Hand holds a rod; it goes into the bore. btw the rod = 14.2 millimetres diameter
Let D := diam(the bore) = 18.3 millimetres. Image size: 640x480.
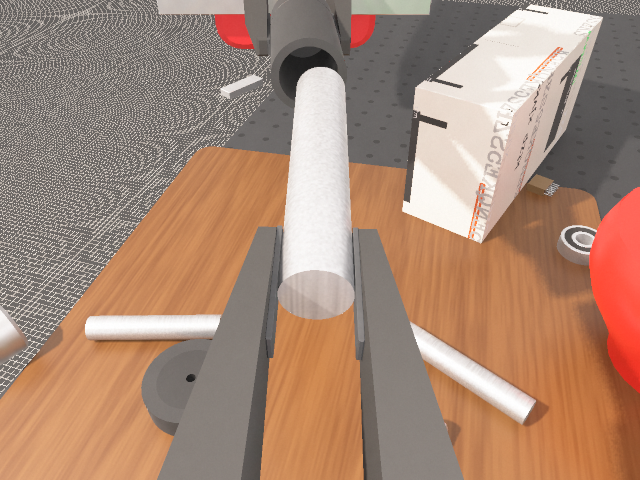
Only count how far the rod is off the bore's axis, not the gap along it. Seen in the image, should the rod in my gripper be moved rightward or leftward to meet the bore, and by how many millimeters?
Leftward, 2.8 mm
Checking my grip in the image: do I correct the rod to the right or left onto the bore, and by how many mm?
Left, 2.8 mm
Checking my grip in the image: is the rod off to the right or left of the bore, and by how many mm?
Right, 2.8 mm
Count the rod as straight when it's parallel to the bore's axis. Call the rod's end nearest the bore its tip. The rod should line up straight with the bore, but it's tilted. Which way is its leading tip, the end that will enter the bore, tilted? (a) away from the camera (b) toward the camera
b
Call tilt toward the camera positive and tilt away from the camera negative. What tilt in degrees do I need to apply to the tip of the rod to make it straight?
-2°
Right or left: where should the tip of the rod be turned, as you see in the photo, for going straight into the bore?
left
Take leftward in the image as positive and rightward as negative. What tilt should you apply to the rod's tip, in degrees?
5°
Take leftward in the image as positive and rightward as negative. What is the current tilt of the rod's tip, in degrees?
-5°
